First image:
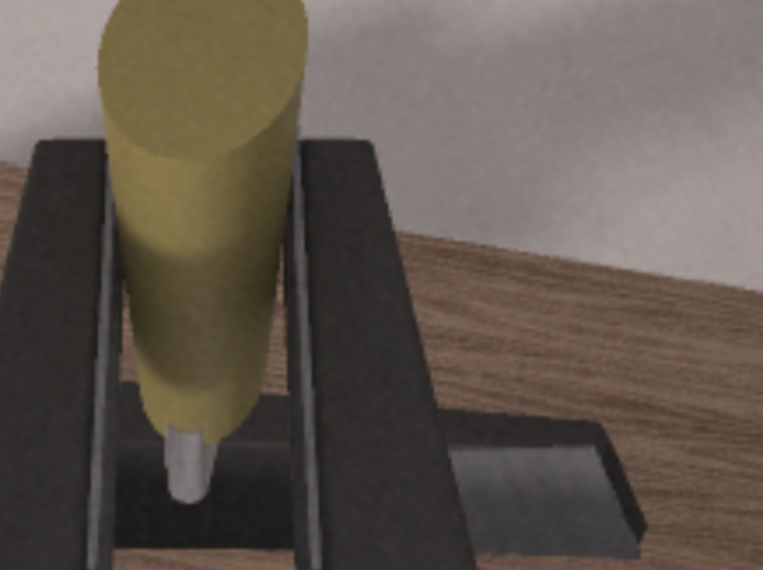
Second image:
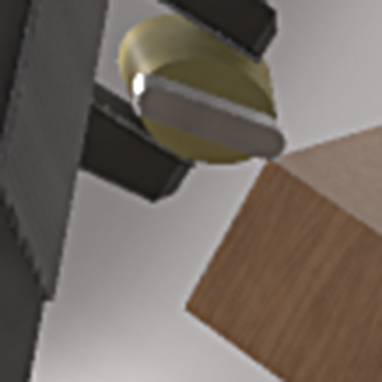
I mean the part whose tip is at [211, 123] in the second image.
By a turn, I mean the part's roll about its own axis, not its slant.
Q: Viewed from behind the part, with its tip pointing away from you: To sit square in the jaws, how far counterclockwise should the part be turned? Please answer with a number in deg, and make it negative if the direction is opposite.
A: 12

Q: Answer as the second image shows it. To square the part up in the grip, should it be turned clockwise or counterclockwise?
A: Clockwise

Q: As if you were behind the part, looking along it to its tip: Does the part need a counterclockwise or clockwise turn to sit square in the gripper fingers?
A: Counterclockwise

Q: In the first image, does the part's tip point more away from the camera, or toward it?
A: Away
